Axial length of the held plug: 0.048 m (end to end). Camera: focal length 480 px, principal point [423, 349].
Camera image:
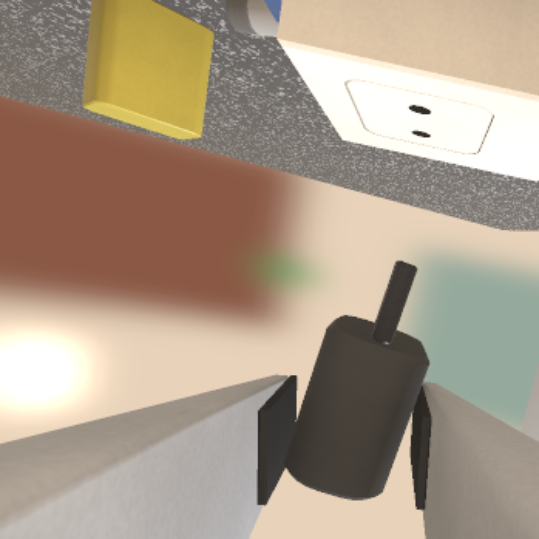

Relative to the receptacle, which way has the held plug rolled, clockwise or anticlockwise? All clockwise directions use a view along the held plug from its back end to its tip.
clockwise

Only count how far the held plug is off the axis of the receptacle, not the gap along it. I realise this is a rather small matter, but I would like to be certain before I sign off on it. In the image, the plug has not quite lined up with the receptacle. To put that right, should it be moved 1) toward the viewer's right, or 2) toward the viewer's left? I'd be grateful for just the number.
2

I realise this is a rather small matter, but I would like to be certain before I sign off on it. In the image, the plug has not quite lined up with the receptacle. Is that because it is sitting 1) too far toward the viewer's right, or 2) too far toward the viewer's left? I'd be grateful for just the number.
1

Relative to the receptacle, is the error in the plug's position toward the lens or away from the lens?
Toward the lens

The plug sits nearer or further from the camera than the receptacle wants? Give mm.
Nearer, 18.5 mm.

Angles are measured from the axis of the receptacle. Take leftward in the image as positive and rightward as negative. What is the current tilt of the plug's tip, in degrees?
-8°

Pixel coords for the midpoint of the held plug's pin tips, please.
[406, 263]

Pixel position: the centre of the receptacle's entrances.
[420, 123]

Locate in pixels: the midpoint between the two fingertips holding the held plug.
[354, 415]

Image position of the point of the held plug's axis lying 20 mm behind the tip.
[376, 348]

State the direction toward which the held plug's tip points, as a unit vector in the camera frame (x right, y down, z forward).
[0.34, -0.93, -0.15]

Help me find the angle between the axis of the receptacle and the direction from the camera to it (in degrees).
74

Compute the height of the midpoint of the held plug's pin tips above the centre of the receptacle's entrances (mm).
33.7

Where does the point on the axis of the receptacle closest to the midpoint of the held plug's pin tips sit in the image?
[394, 261]

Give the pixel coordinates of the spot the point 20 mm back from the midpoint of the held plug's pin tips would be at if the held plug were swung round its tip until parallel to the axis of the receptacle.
[388, 352]

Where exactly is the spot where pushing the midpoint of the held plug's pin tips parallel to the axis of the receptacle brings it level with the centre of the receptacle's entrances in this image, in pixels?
[438, 99]
